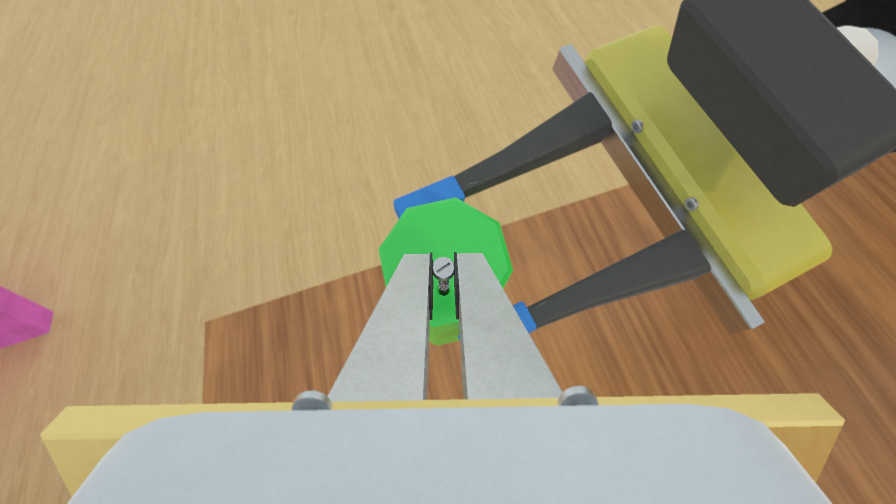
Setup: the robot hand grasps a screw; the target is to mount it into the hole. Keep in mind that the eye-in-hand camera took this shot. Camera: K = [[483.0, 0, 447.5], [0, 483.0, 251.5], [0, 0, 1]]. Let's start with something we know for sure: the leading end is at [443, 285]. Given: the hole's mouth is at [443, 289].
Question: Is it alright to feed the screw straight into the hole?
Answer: Yes. It's lined up and straight, so slide it straight in.
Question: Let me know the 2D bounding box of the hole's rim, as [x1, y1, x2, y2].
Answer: [438, 284, 449, 295]
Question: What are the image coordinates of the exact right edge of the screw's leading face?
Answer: [448, 285]
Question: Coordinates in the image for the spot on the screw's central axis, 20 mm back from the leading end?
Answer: [443, 268]
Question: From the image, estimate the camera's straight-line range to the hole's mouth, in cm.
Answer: 14.4 cm
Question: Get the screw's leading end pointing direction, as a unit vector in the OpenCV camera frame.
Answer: [-0.01, 0.29, 0.96]
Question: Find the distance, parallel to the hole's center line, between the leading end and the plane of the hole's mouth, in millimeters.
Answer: Hard to tell when looking along the axis: probably 0 to 13 mm. A side view would help.
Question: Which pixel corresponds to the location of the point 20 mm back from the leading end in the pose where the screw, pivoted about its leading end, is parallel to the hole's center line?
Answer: [443, 268]
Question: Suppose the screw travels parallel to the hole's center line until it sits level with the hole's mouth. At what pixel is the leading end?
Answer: [443, 289]
